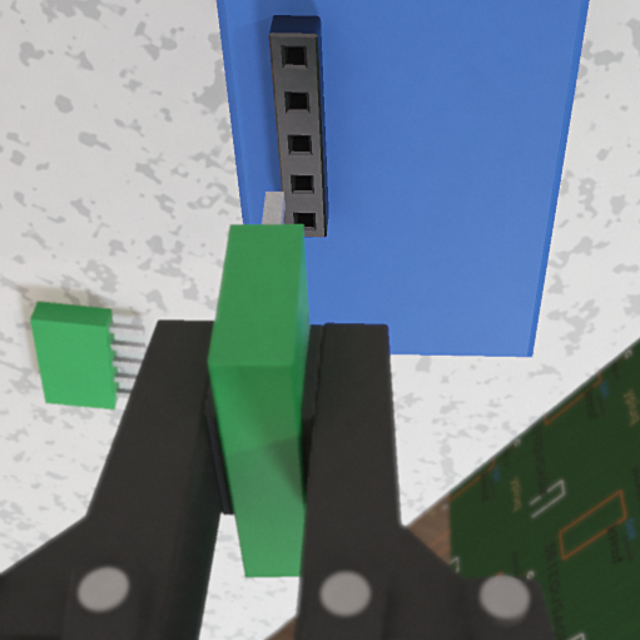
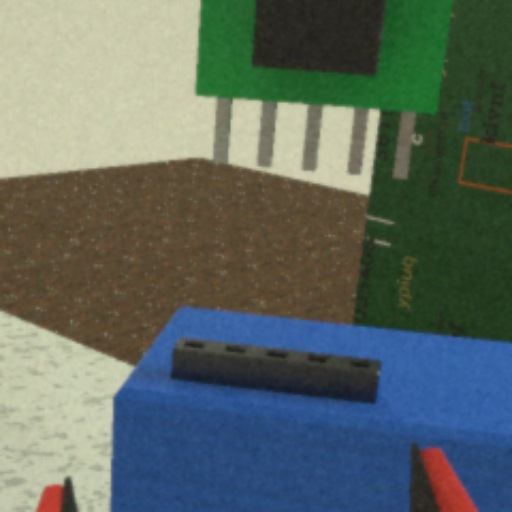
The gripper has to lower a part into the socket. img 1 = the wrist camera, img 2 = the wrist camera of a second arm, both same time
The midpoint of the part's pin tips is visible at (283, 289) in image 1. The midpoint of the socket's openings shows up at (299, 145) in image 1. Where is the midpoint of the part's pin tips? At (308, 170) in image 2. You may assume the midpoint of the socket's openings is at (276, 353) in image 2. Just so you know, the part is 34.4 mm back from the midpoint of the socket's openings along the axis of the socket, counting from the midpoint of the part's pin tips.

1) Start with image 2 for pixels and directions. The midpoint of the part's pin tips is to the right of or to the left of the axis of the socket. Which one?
Right
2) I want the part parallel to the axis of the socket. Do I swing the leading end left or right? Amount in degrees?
0 deg
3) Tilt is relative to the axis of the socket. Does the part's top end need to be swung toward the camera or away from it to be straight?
The top end needs to be swung toward the camera.
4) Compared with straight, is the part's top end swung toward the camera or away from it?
The top end is swung away from the camera.
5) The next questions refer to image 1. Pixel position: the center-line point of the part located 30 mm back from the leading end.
(269, 447)
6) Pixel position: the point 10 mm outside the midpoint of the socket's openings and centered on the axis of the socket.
(294, 179)
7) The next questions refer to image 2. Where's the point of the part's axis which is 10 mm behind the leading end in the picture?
(314, 110)
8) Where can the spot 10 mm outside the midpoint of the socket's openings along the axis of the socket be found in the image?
(281, 303)
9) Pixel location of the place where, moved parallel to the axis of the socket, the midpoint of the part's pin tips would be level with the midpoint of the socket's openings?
(289, 354)
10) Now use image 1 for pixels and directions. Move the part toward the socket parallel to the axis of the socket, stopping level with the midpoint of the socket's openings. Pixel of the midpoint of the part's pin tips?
(302, 157)
